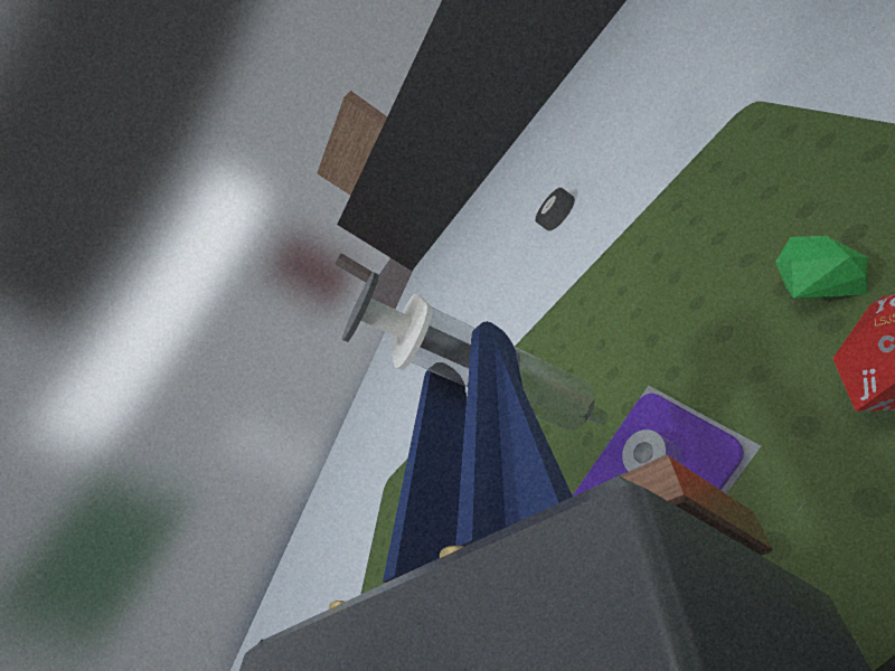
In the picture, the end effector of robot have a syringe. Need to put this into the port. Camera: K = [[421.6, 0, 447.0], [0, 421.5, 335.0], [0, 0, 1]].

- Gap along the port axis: 25.0 mm
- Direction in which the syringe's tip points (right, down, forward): [0.87, 0.40, 0.30]
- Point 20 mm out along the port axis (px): (606, 431)
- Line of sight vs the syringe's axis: 50°

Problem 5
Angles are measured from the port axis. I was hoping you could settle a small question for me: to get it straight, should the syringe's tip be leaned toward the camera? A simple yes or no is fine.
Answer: No

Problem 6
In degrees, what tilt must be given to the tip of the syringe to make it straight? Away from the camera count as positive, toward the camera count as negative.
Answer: +4°

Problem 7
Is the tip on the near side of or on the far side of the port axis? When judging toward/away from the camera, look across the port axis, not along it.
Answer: Near side

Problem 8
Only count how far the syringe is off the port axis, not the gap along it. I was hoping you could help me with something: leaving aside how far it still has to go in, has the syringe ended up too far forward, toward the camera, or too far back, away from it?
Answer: forward
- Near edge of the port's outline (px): (651, 457)

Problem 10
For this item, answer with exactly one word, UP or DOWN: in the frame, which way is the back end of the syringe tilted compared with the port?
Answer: DOWN

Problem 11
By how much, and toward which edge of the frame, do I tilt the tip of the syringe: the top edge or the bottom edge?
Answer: 5° toward the bottom edge
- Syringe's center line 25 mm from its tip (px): (544, 390)
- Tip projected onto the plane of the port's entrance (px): (650, 444)
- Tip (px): (603, 417)
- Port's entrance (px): (643, 452)

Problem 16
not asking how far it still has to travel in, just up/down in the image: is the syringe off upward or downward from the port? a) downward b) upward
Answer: b
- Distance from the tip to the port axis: 3.8 mm
